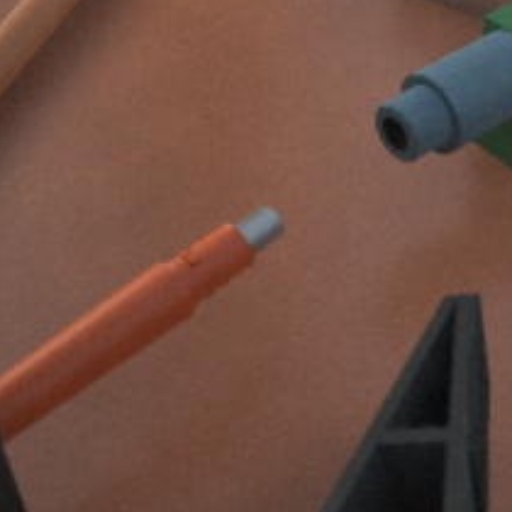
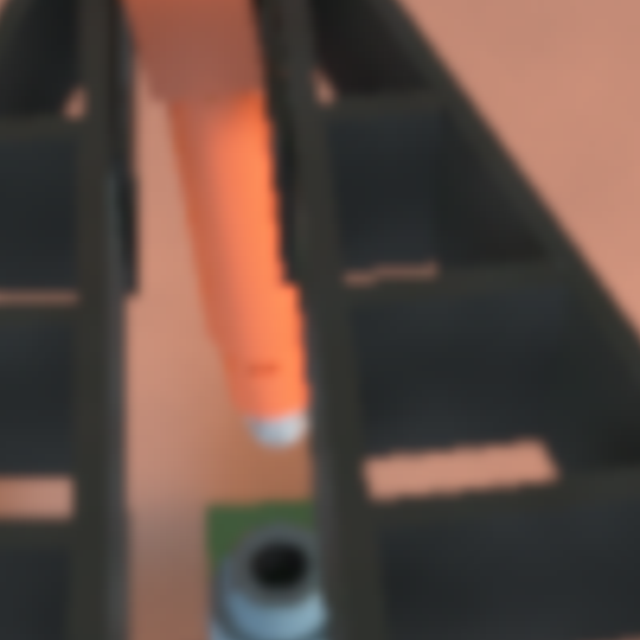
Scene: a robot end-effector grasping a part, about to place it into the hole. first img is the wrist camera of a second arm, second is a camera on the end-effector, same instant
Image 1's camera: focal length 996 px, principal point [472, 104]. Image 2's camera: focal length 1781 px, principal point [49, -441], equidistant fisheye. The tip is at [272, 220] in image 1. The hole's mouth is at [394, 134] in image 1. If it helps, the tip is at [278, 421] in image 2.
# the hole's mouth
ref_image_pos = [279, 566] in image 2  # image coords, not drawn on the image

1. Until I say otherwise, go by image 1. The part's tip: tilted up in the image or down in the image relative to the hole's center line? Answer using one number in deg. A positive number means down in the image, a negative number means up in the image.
-5
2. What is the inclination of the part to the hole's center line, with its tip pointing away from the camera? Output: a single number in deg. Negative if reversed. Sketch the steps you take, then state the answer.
Tip at [272, 220]
30 mm back along its center line: [94, 345]
If it were straight, that would be at [81, 329]
The difference has a component of 2.4 px closer to the camera
At about 1.62 px/mm, that's 2.4 / 1.62 = 1.5 mm
Its rear end leans asin(1.5 / 30) = 3° that way, so its tip points farther from the camera
Answer: 3
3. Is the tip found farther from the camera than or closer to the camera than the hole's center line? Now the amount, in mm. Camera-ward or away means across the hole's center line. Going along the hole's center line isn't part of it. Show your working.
Image 1: tip at [272, 220], hole at [394, 134]
Image 2: tip at [278, 421], hole at [279, 566]
Let g be the gap along the axis, d the offset away from image 1's camera, and s the offset downward in image 1
s ≈ 2.3 mm
In image 1 it looks 21.9 mm out along the axis: 0.86 g + 0.51 d = 21.9
In image 2 it looks -0.2 mm across the axis (right is positive): 0.59 d - 0.8 s = -0.2
Solving: g = 23.8 mm, d = 2.8 mm
Answer: farther, 2.8 mm
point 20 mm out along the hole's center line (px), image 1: [292, 191]
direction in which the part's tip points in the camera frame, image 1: [0.64, -0.46, 0.61]
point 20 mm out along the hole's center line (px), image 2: [280, 475]
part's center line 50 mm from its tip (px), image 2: [205, 60]
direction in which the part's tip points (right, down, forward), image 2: [0.19, 0.84, 0.50]
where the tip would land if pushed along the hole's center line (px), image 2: [277, 534]
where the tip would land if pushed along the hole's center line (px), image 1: [394, 151]
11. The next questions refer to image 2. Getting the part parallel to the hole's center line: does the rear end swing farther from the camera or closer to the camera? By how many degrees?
closer, 1 degree
